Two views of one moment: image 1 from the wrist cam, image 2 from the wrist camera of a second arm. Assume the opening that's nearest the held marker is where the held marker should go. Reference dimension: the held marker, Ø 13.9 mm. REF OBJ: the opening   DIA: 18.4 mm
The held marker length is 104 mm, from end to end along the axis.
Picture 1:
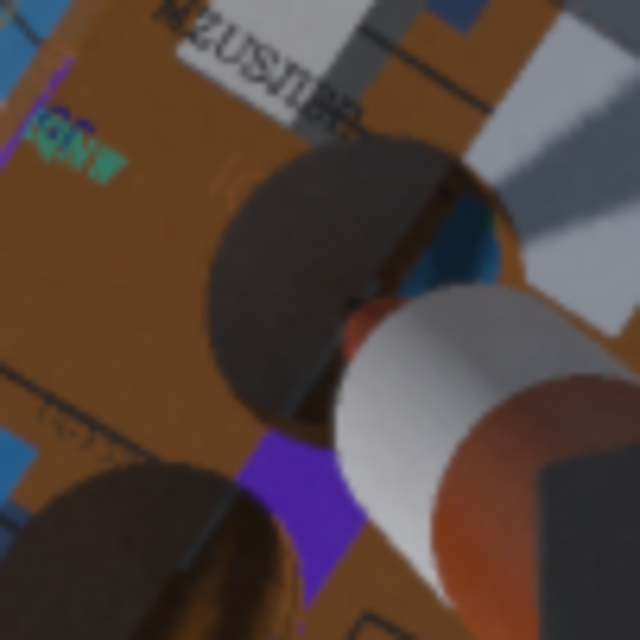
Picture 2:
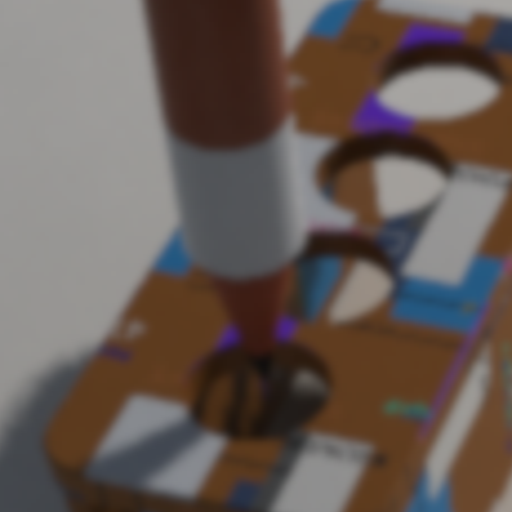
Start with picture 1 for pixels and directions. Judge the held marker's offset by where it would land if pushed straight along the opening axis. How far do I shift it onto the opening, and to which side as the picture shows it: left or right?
1 mm to the right
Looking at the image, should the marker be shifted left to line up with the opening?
No
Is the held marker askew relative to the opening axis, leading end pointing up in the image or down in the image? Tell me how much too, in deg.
4° down
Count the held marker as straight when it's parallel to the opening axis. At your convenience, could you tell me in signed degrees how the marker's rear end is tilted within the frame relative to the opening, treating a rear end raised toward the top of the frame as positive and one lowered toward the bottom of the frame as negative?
+4°
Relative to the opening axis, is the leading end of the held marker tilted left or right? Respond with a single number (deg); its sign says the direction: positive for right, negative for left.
1
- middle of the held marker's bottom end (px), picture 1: (356, 309)
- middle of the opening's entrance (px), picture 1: (366, 294)
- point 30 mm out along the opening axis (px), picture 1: (532, 478)
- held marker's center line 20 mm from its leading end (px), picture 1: (455, 404)
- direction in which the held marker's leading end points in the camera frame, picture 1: [-0.27, -0.15, 0.95]
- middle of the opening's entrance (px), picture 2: (257, 388)
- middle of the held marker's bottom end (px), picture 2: (263, 376)
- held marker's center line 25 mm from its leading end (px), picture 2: (241, 218)
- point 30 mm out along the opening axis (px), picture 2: (222, 188)
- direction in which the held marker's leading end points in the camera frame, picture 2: [-0.02, 0.58, 0.82]
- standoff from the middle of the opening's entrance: 1 mm
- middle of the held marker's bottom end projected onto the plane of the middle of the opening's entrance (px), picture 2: (264, 384)
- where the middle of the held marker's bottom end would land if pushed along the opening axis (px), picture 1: (349, 301)
